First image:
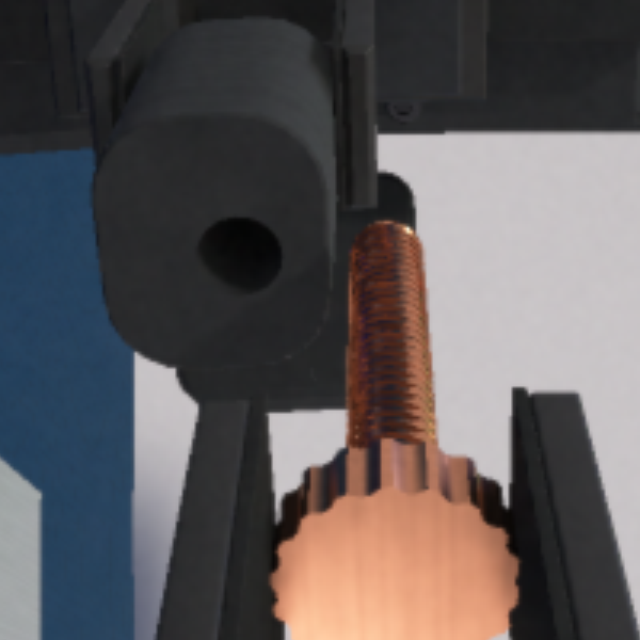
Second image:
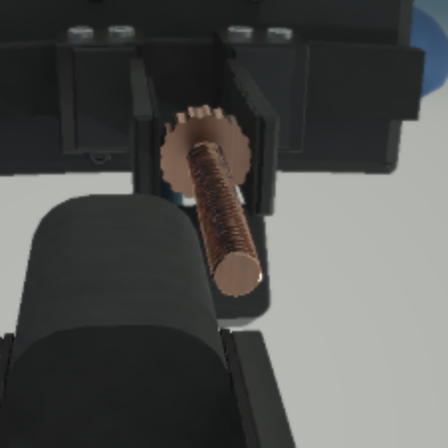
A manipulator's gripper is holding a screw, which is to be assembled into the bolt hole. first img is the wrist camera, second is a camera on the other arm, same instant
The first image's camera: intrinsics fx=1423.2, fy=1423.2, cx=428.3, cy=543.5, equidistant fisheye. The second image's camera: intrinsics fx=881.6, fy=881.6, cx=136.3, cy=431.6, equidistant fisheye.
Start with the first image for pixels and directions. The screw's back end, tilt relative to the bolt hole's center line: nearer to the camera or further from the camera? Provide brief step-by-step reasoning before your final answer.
Leading end at (386, 252)
30 mm back along its center line: (392, 470)
If it were straight, that would be at (392, 446)
The difference has a component of 24.4 px further from the camera
At about 13.64 px/mm, that's 24.4 / 13.64 = 1.8 mm
Its back end leans asin(1.8 / 30) = 3° that way, so its leading end points nearer to the camera
Answer: further
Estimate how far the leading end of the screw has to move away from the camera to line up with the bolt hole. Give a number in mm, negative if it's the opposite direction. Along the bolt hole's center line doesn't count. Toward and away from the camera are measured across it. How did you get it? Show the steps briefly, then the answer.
Leading end at (386, 252), bolt hole at (239, 256)
Gap along the axis ≈ 0.3 mm
Pushed straight in, it lands at (386, 250)
Its miss has a component of 17.4 px nearer to the camera
Scale that way ≈ 11.3 px/mm
Offset = 17.4 / 11.3 = 1.5 mm
Answer: +1.5
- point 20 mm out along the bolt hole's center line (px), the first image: (216, 374)
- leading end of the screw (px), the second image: (237, 275)
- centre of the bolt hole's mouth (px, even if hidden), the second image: (134, 277)
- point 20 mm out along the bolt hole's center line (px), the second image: (130, 213)
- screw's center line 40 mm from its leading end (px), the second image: (203, 151)
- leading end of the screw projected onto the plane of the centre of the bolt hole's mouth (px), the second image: (237, 276)
